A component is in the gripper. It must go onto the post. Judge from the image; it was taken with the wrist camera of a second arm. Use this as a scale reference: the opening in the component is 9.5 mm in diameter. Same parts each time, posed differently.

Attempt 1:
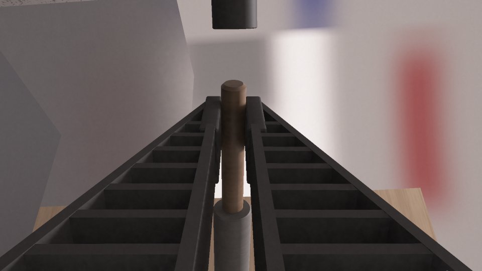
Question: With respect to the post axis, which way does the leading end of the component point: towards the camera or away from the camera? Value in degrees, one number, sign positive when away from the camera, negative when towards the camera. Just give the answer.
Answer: -13
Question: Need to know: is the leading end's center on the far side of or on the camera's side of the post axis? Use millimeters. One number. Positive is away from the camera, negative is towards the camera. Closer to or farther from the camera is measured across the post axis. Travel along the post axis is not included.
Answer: -2.8
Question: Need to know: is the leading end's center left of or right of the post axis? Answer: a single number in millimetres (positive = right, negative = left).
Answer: 0.2
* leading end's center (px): (234, 28)
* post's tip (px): (233, 83)
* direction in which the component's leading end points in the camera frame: [0.02, 0.96, 0.29]

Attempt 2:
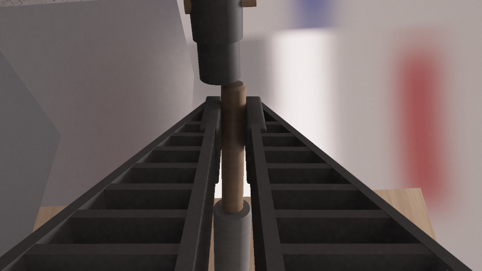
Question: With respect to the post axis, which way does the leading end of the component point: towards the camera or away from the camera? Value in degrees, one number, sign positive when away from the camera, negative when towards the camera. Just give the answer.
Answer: -1
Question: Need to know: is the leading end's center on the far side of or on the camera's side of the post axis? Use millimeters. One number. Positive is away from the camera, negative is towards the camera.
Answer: 0.9
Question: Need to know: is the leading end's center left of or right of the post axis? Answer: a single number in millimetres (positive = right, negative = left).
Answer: -4.8
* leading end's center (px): (220, 77)
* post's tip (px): (233, 83)
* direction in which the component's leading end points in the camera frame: [0.03, 0.87, 0.49]

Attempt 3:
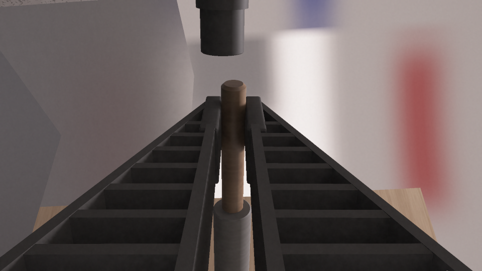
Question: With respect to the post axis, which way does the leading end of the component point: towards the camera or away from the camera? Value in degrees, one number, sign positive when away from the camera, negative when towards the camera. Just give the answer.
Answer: -7
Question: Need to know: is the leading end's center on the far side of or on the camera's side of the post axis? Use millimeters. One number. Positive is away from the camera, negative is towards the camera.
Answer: -1.5
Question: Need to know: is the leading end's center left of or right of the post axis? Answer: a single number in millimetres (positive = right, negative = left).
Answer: -4.0
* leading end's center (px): (222, 51)
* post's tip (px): (233, 83)
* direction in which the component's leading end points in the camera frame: [-0.02, 0.92, 0.39]

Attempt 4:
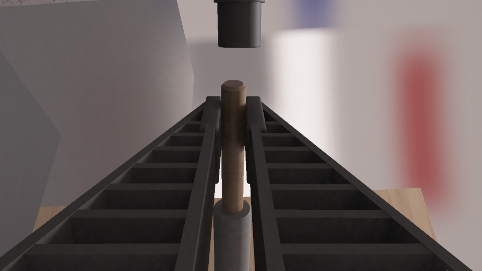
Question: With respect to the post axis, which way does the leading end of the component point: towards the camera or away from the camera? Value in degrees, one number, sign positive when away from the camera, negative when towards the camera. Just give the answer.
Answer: -15
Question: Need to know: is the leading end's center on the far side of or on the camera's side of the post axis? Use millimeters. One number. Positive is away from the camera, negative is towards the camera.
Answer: 0.1
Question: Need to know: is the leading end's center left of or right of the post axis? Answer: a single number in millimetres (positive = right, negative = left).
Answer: 1.9
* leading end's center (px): (239, 46)
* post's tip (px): (233, 83)
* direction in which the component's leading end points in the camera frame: [0.00, 0.97, 0.26]
